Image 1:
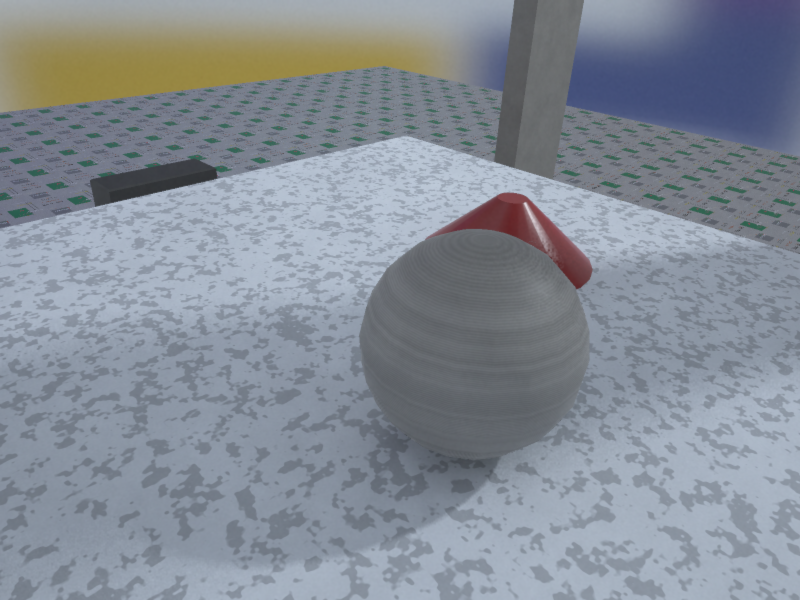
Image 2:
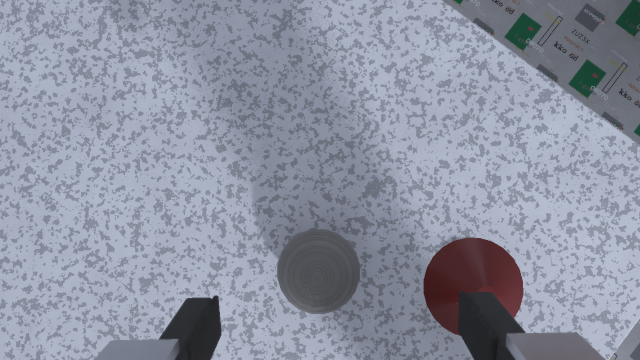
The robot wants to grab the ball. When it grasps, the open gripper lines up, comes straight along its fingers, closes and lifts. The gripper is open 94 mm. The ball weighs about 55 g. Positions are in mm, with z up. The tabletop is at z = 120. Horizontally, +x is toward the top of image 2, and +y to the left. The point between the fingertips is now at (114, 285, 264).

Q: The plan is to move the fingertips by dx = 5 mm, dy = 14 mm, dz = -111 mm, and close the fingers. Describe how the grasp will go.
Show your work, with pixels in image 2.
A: Open fingertips: (243, 262) and (384, 259)
Their height above the table: 32 mm
Way in: clear.
The fingers overlap it by 26 mm from their tips.
Width at the pads: 54 mm
Once gripped, the pads press on it about 10° from head-on.
Weight: about 55 g
Center of mass: (318, 270)
The pads can hold that.
Answer: It's held firmly, and lifts cleanly.
